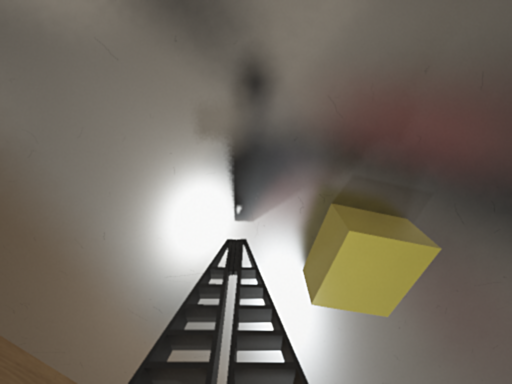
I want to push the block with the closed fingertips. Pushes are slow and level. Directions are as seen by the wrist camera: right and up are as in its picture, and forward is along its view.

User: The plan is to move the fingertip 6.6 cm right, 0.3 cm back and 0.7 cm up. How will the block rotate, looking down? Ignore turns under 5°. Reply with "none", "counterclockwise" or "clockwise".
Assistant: clockwise
